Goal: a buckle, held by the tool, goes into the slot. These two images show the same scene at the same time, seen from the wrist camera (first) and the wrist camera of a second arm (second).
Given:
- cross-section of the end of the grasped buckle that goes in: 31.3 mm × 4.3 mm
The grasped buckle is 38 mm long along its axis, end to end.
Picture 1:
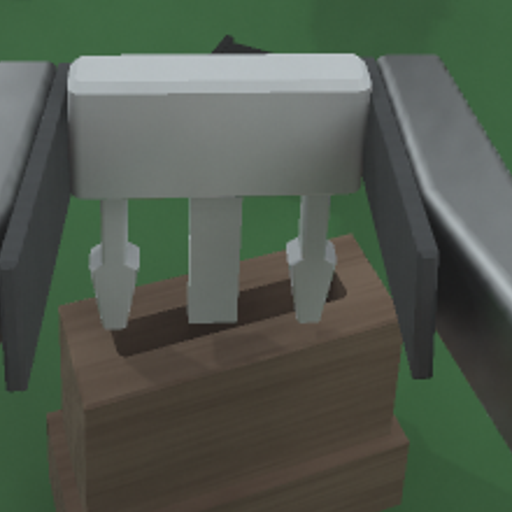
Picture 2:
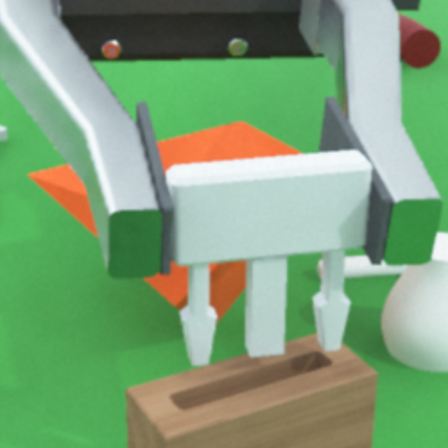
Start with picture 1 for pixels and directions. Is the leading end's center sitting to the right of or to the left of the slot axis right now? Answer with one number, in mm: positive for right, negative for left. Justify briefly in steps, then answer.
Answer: Leading end at [211, 312], slot at [232, 310]
Gap along the axis ≈ 3.5 mm
Pushed straight in, it lands at [210, 332]
Its miss has a component of 20.3 px left
Scale that way ≈ 7.48 px/mm
Offset = 20.3 / 7.48 = 2.7 mm
Answer: -2.7
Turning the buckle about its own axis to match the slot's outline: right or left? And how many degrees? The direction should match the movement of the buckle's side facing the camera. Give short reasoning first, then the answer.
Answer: Across its leading end, its midline runs from [103, 315] to [318, 309]
Matched to the slot, that would run from [105, 340] to [310, 286]
So it's rolled about 16° left
Answer: right, 16°
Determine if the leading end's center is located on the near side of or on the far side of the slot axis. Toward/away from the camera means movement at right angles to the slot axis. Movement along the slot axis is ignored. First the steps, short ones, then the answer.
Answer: Picture 1: leading end at [211, 312], slot at [232, 310]
Picture 2: leading end at [264, 351], slot at [252, 379]
Let g be the gap along the axis, d the offset away from picture 1's camera, and s the offset to the right in picture 1
s ≈ -2.7 mm
In picture 1 it looks -0.3 mm out along the axis: 0.69 g + 0.72 d + 0.01 s = -0.3
In picture 2 it looks 5.2 mm out along the axis: 0.83 g - 0.55 d - 0.1 s = 5.2
Solving: g = 3.5 mm, d = -3.7 mm
Answer: near side
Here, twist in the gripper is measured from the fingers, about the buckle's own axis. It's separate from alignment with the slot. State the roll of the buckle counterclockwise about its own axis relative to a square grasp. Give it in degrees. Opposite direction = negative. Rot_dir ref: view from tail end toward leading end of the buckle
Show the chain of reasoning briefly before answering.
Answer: Across its leading end, its midline runs from [103, 315] to [318, 309]
Square in the fingers, that would run from [103, 312] to [318, 312]
So it's rolled about 2° counterclockwise
Answer: 2
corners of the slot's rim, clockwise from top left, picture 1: [108, 325], [333, 267], [350, 296], [118, 359]
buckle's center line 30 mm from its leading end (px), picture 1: [218, 123]
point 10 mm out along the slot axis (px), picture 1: [234, 253]
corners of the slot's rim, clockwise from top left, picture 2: [166, 395], [319, 349], [335, 364], [180, 411]
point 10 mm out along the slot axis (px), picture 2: [253, 332]
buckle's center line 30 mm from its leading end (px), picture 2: [268, 205]
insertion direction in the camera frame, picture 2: [0.01, 0.90, 0.43]
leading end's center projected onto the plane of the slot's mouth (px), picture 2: [263, 367]
